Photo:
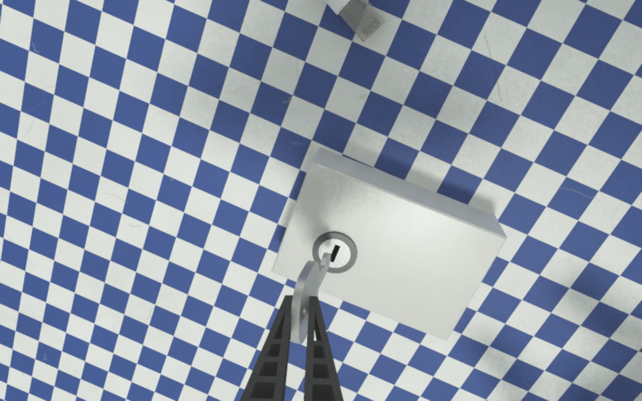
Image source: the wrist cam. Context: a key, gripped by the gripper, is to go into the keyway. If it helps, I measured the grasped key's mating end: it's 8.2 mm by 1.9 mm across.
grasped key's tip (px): (328, 255)
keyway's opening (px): (334, 253)
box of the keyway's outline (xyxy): [328, 244, 340, 262]
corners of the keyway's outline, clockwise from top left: (335, 244), (340, 246), (333, 262), (328, 260)
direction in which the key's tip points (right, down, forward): [0.24, -0.33, 0.91]
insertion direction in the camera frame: [0.15, -0.35, 0.93]
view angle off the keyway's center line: 28 degrees
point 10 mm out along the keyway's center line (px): (331, 264)
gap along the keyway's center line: 9 mm
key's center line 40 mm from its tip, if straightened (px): (313, 309)
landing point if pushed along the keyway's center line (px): (331, 246)
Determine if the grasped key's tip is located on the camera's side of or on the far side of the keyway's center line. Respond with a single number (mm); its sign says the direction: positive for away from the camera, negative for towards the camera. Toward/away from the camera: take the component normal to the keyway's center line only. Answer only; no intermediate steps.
-3
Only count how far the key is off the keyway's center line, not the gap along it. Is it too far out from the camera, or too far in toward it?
Too far in toward the camera, 3 mm.
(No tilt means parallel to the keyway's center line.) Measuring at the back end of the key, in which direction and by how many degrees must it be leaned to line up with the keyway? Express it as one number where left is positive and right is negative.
-5°
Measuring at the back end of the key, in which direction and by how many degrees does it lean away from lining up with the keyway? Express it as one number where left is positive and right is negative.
+5°
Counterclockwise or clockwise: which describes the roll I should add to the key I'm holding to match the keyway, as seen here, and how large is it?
Clockwise, 17°.
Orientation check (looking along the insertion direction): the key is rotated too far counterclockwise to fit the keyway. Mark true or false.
True
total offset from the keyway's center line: 4 mm
